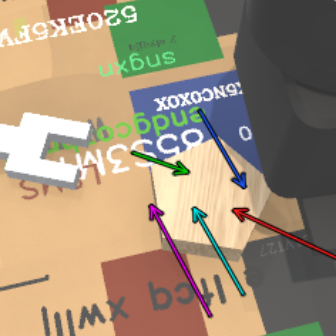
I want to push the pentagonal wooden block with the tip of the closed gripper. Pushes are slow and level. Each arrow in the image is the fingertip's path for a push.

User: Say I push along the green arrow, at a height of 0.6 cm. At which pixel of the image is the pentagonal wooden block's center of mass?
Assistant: (208, 200)

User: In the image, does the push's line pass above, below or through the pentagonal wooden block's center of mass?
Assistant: Above it

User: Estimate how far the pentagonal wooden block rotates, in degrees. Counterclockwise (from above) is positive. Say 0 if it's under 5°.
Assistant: -15
